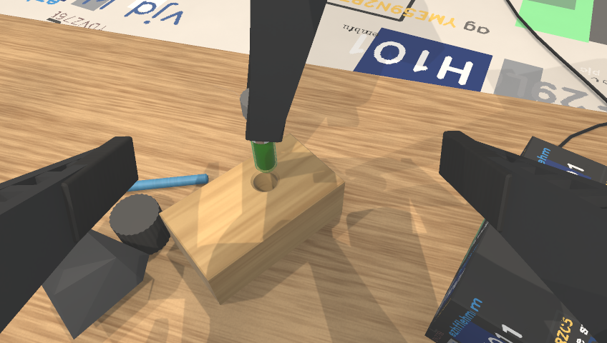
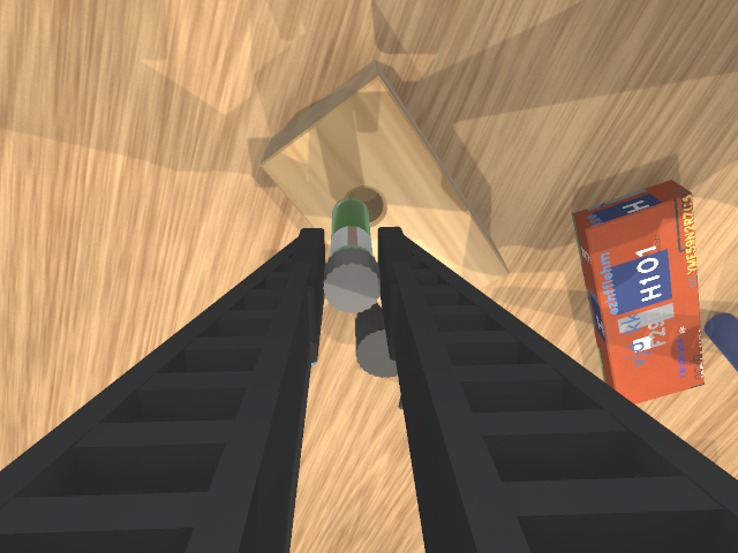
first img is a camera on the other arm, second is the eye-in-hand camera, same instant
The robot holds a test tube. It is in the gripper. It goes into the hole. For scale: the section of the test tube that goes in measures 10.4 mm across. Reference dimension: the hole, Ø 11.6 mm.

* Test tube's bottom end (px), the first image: [266, 164]
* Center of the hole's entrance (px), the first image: [265, 180]
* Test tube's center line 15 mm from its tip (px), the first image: [263, 143]
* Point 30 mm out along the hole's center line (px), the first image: [258, 136]
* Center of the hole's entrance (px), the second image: [364, 207]
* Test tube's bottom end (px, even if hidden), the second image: [350, 212]
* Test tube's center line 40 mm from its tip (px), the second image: [352, 284]
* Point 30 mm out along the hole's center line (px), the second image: [367, 254]
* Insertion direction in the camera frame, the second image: [-0.04, -0.51, 0.86]
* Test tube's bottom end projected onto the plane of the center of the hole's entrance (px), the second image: [350, 204]
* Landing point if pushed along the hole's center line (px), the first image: [267, 172]
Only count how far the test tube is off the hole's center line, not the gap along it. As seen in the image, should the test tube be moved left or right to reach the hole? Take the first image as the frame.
Left
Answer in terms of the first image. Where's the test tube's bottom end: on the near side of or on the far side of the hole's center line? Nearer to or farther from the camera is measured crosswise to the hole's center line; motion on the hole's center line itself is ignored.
Far side
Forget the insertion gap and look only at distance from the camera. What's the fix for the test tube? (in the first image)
Move it toward the camera.
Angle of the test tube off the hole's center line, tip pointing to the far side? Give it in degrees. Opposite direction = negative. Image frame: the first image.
0
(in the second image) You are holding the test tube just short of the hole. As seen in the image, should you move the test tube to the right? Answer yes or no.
Yes
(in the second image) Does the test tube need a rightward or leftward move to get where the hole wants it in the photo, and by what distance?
Rightward, 4.2 mm
